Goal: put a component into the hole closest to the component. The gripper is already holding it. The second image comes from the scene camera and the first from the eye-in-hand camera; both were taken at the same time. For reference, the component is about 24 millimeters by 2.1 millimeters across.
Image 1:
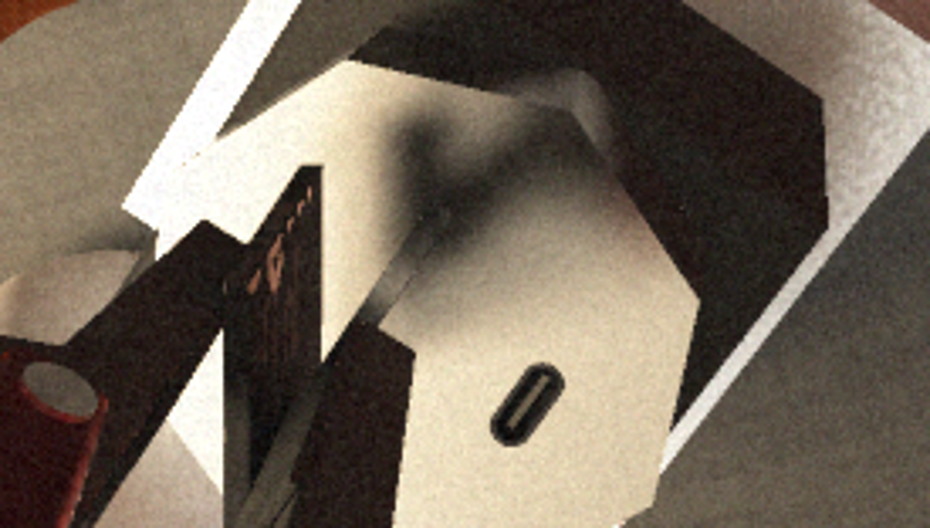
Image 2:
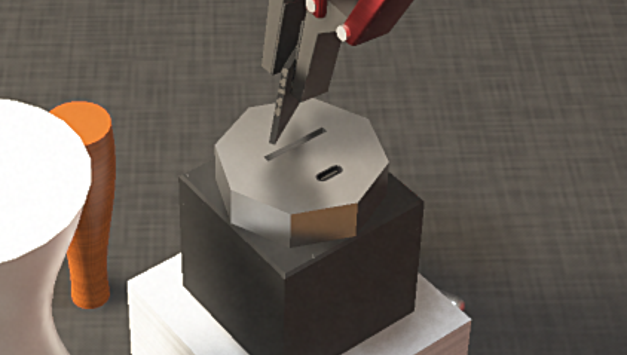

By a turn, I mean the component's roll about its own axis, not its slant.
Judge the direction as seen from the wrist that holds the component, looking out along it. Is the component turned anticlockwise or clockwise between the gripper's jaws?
Anticlockwise
